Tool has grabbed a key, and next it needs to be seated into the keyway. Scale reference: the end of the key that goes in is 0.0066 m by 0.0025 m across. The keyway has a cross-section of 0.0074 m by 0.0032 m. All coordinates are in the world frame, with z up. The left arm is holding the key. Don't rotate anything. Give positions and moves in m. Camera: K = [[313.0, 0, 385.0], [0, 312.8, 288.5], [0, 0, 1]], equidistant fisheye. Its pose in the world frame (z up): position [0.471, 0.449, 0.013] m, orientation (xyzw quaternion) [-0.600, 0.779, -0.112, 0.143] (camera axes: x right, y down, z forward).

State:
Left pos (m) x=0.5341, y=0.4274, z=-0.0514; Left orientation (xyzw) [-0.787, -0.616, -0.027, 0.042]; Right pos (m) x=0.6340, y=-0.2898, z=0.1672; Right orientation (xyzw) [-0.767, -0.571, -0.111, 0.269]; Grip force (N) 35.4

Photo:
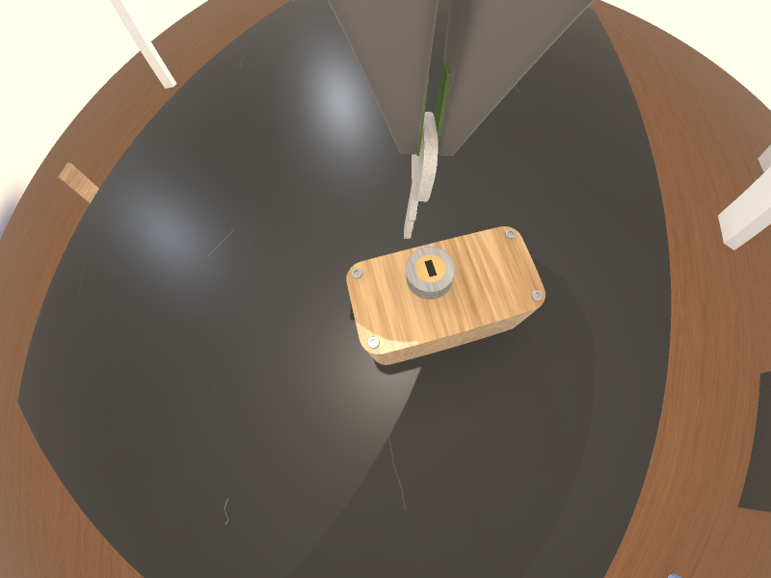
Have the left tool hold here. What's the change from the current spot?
x=0.0000, y=0.0000, z=0.0000
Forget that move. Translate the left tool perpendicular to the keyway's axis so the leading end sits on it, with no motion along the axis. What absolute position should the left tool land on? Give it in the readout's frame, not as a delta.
x=0.5200, y=0.4213, z=-0.0514
